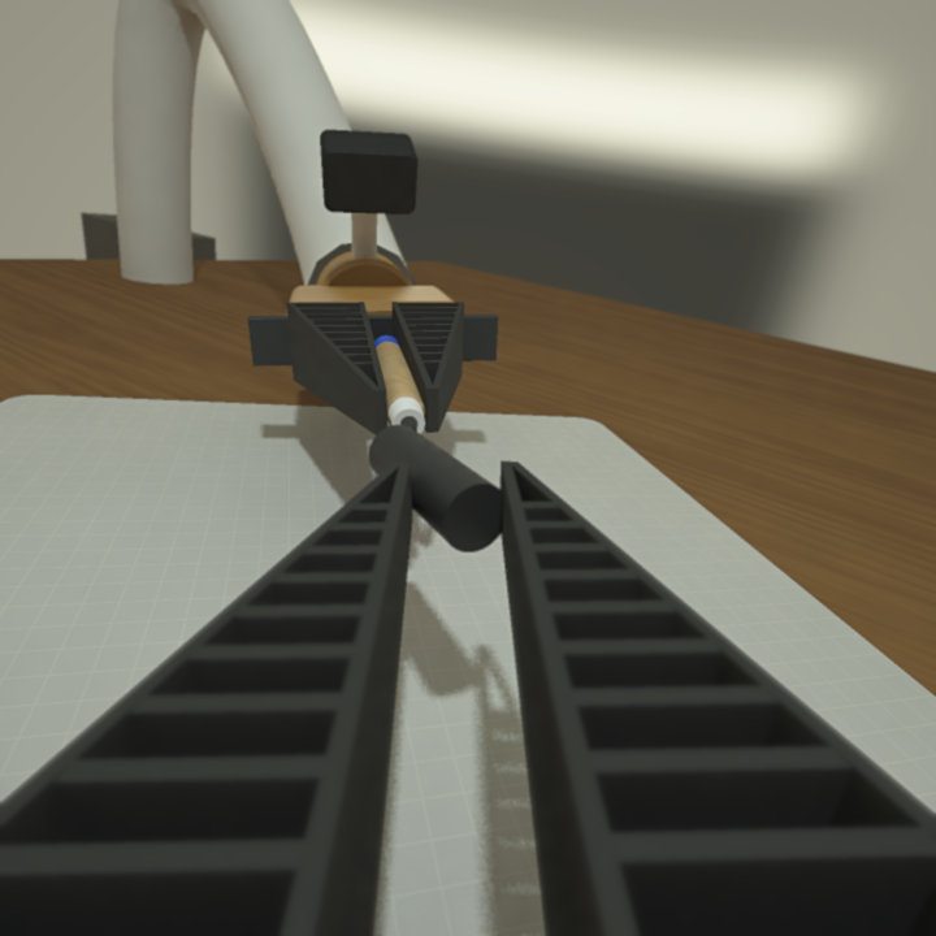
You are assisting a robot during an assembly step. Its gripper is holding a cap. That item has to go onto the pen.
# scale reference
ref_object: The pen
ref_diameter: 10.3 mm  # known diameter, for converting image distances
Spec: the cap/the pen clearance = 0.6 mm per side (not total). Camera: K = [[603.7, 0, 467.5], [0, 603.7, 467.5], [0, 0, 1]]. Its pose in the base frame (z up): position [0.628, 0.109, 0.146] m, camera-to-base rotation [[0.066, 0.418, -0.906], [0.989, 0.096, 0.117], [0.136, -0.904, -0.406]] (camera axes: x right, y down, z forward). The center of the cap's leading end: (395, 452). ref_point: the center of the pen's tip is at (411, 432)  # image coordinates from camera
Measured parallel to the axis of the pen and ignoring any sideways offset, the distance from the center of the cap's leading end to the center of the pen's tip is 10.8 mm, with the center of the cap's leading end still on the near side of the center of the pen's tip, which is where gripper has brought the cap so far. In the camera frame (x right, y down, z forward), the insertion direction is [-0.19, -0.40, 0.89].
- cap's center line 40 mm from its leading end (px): (466, 510)
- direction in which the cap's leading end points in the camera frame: [-0.47, -0.33, 0.82]
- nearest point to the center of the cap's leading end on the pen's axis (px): (415, 446)
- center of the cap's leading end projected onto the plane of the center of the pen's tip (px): (392, 437)

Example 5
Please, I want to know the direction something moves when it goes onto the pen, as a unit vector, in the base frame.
[-0.99, -0.12, -0.02]

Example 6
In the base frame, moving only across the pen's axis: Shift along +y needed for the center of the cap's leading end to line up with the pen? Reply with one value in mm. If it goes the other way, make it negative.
5.1

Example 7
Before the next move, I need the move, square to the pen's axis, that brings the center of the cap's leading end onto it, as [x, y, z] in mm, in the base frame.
[-0.7, 5.1, 2.0]

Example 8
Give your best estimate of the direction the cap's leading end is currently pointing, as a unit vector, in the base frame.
[-0.91, -0.40, -0.10]

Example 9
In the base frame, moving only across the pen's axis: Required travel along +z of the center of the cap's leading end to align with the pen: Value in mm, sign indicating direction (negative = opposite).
2.0
